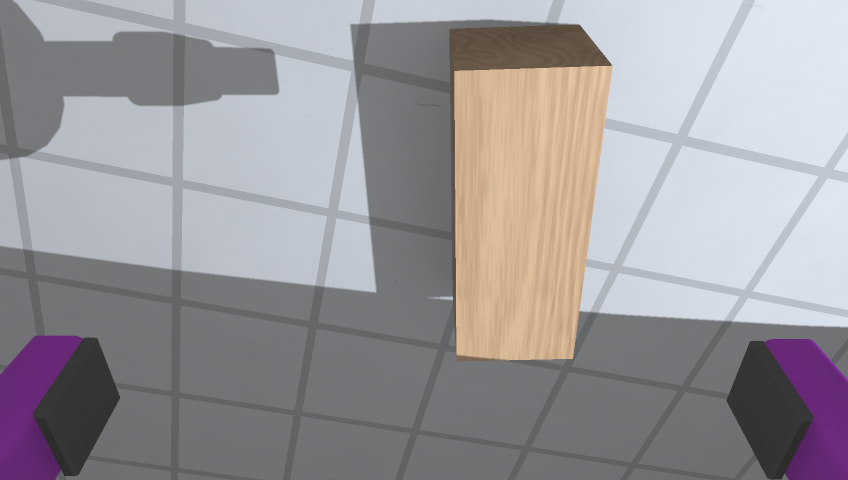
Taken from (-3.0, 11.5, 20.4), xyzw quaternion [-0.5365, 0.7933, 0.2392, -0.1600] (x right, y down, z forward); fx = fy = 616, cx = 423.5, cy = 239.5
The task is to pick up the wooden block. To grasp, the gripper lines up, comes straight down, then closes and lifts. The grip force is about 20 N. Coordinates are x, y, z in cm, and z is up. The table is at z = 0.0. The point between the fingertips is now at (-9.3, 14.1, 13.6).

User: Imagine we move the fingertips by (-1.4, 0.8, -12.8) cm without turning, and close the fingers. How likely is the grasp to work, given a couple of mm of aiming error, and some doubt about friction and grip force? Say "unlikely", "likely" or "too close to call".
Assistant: unlikely
